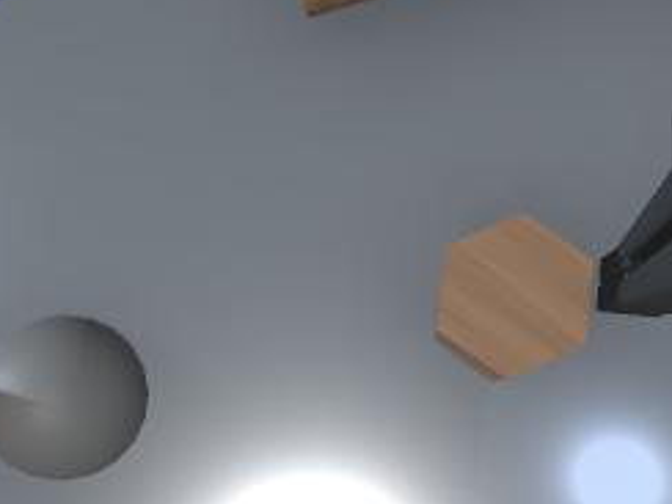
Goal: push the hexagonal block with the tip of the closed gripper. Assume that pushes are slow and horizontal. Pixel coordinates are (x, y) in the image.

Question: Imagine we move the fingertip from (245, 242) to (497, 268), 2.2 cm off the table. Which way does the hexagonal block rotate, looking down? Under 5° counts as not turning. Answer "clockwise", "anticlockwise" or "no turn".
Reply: clockwise
